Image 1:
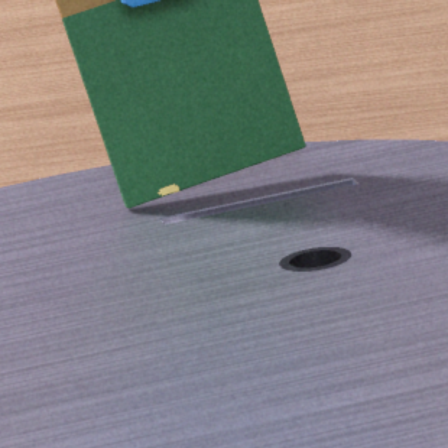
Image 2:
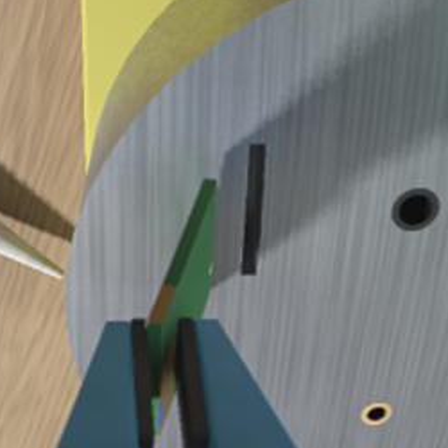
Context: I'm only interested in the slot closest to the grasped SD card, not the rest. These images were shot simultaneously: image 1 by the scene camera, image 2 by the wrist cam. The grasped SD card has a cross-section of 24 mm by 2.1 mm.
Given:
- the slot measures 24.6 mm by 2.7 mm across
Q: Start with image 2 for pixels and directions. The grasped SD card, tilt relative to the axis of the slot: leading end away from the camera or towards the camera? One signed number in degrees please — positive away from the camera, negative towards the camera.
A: -6

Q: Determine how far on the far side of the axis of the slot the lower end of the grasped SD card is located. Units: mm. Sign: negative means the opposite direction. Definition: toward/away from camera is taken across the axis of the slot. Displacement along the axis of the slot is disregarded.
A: +2.6

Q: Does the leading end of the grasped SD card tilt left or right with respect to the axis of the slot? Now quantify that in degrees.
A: right, 15°

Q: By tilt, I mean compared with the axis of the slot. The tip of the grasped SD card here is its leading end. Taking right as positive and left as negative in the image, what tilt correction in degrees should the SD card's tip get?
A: -15°

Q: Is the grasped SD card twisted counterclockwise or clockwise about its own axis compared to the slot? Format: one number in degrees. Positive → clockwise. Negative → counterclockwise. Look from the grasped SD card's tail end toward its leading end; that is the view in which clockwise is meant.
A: +1
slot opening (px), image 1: (259, 200)
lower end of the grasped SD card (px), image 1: (216, 177)
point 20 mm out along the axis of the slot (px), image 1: (236, 43)
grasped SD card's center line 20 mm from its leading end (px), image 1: (165, 26)
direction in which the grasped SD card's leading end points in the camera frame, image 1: [0.32, 0.94, 0.14]
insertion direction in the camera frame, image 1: [0.15, 0.92, 0.35]
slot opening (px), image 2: (253, 212)
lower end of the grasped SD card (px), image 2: (207, 237)
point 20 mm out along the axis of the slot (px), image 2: (263, 284)
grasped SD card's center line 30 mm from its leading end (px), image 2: (157, 372)
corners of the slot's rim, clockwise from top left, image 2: (249, 144), (266, 144), (256, 275), (240, 275)
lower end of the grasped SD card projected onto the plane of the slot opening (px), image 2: (207, 231)
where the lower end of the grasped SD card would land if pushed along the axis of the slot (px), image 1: (218, 192)

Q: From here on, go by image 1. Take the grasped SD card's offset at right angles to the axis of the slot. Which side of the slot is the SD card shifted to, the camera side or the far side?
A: The far side, 6.5 mm.
